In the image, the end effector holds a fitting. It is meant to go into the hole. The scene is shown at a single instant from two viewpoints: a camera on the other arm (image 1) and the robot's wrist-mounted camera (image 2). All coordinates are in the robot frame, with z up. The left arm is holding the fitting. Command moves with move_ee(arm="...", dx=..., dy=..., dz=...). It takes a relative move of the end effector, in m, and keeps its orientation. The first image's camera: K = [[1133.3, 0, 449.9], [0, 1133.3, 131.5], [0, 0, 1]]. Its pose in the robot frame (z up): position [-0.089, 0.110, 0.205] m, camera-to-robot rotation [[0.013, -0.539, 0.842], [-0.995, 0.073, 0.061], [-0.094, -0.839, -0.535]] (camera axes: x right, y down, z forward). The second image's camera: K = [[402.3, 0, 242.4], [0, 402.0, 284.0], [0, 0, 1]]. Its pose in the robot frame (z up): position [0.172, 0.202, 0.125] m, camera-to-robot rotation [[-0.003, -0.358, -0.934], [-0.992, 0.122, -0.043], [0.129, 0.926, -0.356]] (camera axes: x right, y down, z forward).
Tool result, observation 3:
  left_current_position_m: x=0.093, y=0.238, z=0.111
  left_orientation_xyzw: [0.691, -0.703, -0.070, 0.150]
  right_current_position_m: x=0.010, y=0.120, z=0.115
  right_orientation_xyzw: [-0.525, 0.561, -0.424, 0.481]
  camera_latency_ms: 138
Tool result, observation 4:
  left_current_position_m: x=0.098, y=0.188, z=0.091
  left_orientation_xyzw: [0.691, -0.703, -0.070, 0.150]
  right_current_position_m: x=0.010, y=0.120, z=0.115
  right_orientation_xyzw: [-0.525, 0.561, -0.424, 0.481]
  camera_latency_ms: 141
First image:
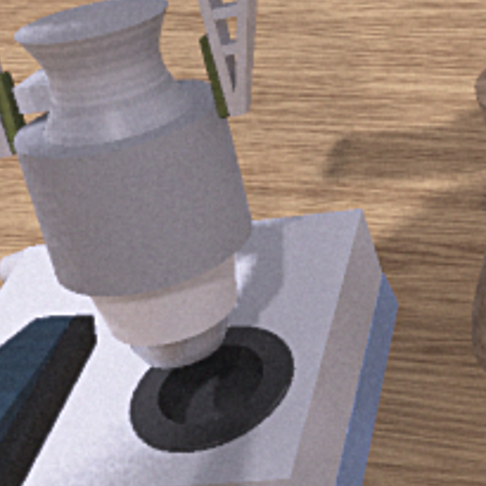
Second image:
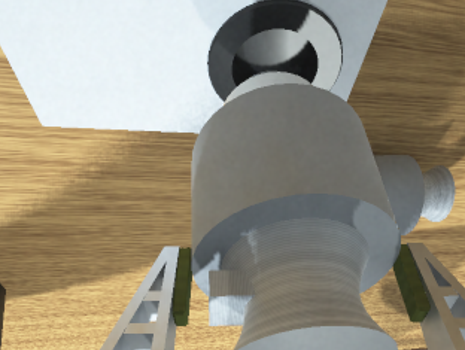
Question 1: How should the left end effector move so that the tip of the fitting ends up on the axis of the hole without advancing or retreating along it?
move_ee(arm="left", dx=0.000, dy=-0.002, dz=0.000)
